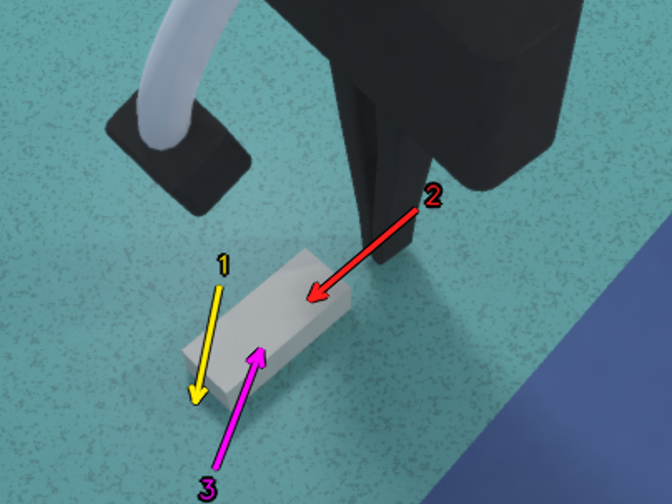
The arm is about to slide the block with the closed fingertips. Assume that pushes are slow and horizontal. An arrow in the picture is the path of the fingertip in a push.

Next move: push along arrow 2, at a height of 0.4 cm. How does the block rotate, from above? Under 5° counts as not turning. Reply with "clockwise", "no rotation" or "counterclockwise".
no rotation
